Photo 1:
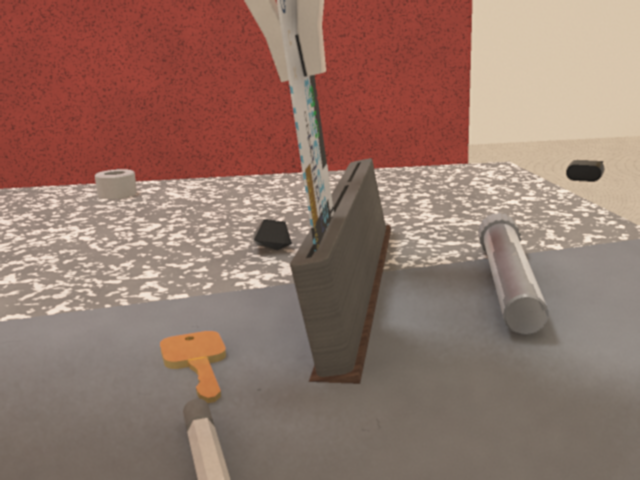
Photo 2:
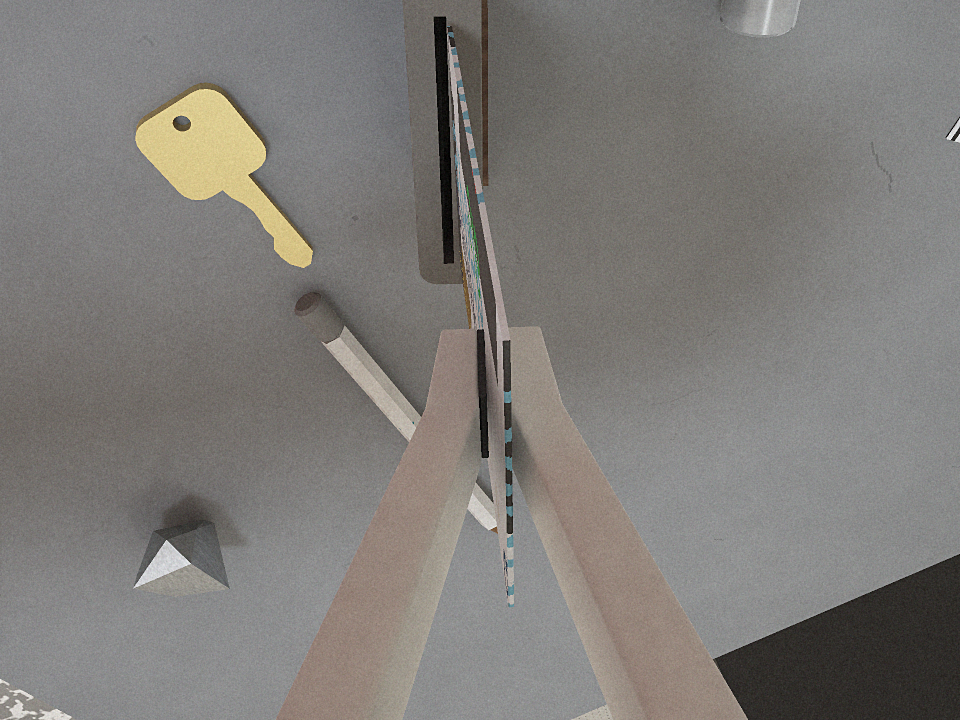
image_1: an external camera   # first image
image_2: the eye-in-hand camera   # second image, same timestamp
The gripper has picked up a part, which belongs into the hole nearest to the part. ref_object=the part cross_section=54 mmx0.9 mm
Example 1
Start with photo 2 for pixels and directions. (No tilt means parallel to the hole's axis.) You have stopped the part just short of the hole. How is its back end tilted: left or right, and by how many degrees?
Right, 5°
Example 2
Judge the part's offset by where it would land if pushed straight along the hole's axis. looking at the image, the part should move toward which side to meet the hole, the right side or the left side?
the left side
